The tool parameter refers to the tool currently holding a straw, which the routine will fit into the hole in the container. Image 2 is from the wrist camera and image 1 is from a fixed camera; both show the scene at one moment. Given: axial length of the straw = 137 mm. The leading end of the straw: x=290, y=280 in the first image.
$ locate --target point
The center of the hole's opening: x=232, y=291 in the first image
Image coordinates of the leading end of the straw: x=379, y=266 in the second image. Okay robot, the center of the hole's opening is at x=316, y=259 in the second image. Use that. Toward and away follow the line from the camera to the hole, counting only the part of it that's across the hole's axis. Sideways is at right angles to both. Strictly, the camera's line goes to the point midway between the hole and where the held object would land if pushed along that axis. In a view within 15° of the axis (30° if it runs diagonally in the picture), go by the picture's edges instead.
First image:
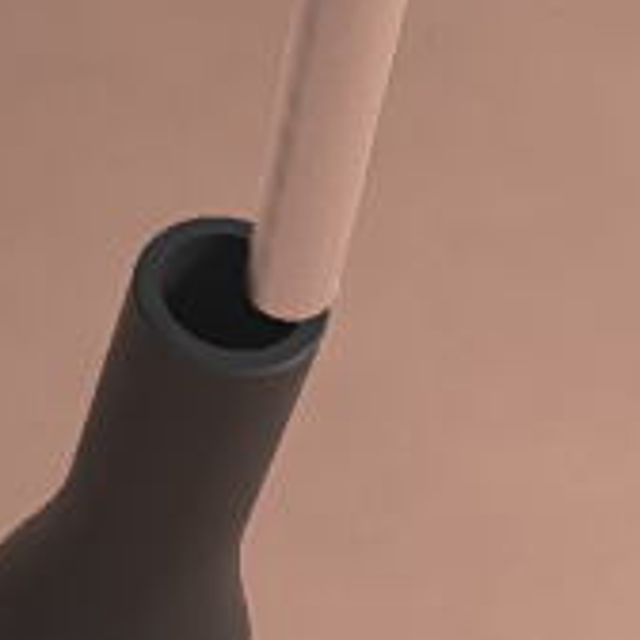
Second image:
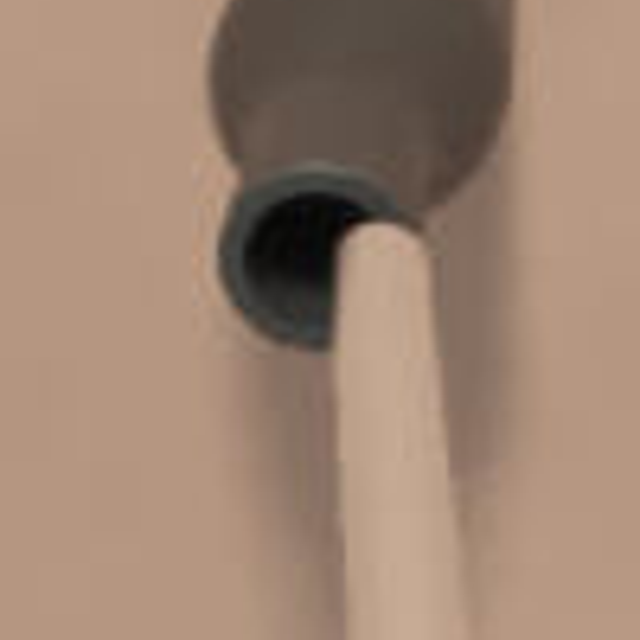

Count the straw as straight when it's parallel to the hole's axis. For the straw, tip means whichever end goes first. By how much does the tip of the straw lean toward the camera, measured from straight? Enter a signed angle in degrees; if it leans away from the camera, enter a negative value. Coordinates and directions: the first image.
-6.6°

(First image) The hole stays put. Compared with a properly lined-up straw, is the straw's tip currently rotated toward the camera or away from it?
The tip is rotated 6.6° away from the camera.

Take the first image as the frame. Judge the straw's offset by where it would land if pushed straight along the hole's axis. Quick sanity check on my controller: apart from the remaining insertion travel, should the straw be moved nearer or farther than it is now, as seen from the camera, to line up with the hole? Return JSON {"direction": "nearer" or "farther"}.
{"direction": "farther"}

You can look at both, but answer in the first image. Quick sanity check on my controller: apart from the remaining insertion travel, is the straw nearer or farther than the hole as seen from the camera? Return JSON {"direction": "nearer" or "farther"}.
{"direction": "nearer"}

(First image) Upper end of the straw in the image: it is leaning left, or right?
left
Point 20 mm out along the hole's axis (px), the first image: x=289, y=134
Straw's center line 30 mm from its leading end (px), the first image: x=340, y=46
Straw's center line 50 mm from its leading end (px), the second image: x=403, y=578
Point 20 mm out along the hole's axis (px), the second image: x=297, y=337
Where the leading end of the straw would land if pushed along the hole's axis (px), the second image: x=384, y=232
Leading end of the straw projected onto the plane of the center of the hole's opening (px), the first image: x=263, y=350
